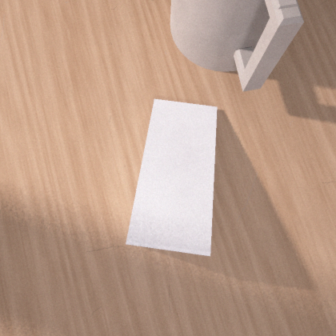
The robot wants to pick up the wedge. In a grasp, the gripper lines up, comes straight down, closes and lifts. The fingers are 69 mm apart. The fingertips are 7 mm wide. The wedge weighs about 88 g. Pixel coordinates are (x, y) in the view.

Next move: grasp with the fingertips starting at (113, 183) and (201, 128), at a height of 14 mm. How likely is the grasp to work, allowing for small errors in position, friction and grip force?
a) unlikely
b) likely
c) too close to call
a
